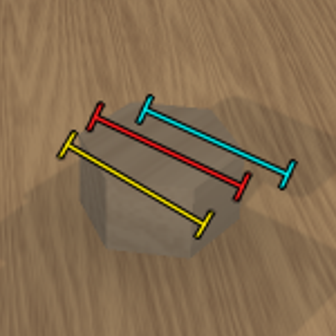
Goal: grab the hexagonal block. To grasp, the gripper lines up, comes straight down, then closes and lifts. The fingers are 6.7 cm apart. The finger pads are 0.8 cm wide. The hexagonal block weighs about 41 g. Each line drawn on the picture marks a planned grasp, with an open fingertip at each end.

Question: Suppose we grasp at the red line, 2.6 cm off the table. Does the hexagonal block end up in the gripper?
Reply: Yes
